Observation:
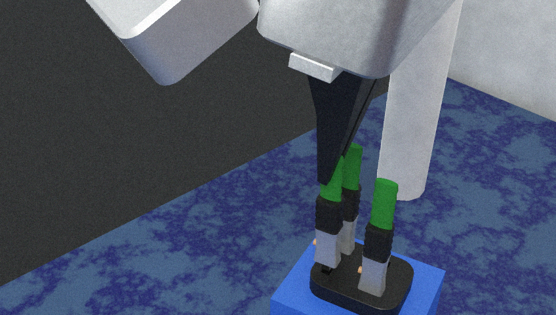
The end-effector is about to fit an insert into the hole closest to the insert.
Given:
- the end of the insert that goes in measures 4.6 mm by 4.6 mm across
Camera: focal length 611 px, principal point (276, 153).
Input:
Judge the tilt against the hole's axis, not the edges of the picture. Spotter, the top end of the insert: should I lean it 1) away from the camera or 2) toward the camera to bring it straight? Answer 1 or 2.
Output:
1
